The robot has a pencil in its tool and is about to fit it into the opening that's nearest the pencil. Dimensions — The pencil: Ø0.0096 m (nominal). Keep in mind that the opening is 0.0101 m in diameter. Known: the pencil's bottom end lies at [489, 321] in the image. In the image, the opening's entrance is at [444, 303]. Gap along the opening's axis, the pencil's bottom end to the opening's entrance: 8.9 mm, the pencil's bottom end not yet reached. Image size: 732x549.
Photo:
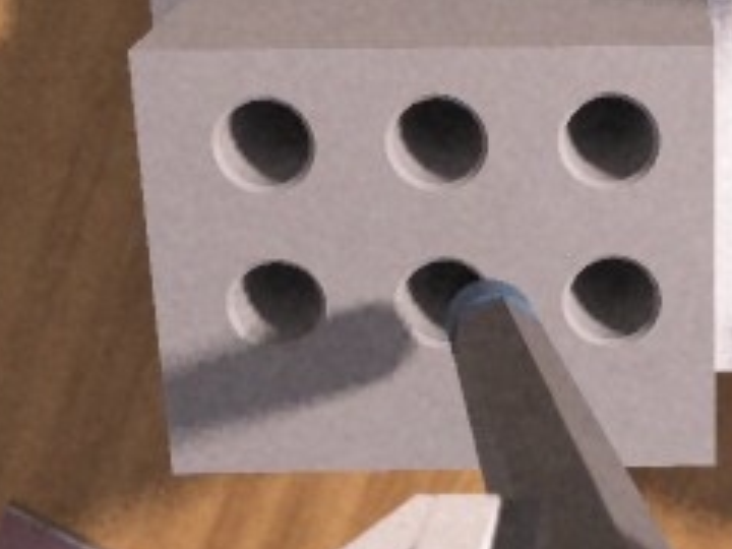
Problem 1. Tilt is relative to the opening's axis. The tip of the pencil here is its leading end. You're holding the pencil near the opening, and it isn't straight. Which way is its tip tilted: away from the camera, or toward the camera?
away
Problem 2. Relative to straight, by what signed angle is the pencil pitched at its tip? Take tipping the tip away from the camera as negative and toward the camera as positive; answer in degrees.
-15°
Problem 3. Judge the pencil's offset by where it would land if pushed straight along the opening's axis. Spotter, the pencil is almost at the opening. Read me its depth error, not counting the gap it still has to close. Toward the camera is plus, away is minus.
+2.7 mm
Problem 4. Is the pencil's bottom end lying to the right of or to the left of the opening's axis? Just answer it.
Right
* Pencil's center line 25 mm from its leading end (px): [504, 359]
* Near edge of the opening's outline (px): [453, 263]
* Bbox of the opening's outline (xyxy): [401, 262, 488, 343]
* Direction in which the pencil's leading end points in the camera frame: [-0.16, -0.10, 0.98]
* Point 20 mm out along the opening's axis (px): [426, 373]
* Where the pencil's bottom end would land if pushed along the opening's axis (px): [495, 292]
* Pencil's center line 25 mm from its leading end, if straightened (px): [471, 417]
